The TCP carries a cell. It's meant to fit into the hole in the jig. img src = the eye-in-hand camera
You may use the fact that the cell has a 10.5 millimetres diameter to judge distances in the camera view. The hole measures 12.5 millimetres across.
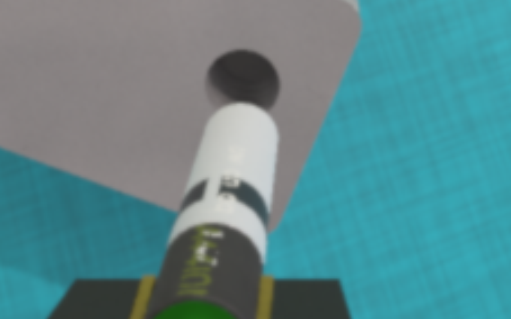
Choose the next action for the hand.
Shift the cell 2 mm left. Then push it straight in.
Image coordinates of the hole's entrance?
[242, 85]
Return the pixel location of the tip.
[241, 137]
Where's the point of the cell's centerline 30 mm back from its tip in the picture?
[215, 259]
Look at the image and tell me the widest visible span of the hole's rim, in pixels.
75 px
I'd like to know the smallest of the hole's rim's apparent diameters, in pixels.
71 px
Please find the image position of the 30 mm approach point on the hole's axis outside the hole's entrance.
[221, 171]
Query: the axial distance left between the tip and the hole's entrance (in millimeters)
18 mm
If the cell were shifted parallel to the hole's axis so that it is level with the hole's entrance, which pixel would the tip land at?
[251, 89]
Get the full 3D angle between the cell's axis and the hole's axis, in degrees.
0 degrees
